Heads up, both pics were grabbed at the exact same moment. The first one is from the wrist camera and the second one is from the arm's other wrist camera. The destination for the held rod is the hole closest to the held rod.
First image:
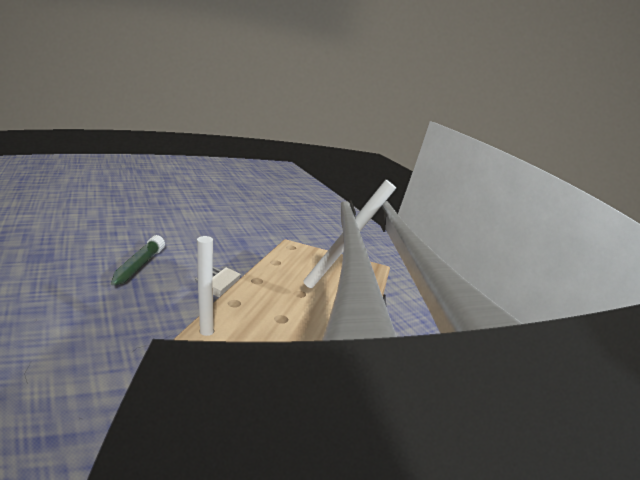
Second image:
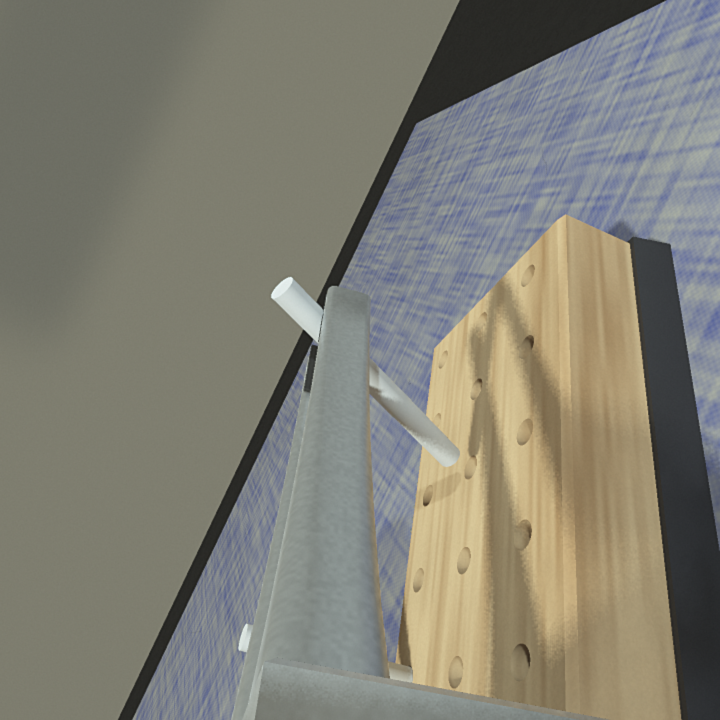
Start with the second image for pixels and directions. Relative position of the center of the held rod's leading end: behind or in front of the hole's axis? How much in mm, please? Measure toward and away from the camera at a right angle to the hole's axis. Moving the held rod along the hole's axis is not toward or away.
in front, 4.5 mm
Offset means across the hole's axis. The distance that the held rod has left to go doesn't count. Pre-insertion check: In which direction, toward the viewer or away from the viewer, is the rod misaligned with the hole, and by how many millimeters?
Toward the viewer, 4.5 mm
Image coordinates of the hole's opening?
(470, 467)
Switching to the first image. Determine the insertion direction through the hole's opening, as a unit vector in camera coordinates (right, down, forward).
[-0.14, 0.91, 0.40]
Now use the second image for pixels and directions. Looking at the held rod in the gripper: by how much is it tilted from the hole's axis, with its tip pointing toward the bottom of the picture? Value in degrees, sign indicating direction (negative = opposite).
+20
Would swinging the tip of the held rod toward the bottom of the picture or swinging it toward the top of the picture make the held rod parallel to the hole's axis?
up
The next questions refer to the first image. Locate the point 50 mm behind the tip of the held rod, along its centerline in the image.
(364, 216)
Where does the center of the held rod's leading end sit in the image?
(308, 283)
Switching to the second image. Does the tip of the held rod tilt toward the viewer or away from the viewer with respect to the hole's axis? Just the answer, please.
away
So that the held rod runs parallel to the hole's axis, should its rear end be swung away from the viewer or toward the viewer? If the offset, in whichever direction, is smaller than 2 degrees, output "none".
away
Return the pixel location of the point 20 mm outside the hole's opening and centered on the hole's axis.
(410, 446)
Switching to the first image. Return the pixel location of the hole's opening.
(299, 294)
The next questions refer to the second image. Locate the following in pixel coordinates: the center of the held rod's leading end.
(450, 456)
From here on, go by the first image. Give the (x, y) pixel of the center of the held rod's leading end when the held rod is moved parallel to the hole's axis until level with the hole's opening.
(306, 297)
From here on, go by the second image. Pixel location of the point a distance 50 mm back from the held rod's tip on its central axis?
(340, 346)
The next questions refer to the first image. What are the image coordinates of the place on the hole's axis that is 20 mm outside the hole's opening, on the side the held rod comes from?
(303, 264)
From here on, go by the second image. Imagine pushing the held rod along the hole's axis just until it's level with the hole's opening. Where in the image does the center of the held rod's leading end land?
(478, 466)
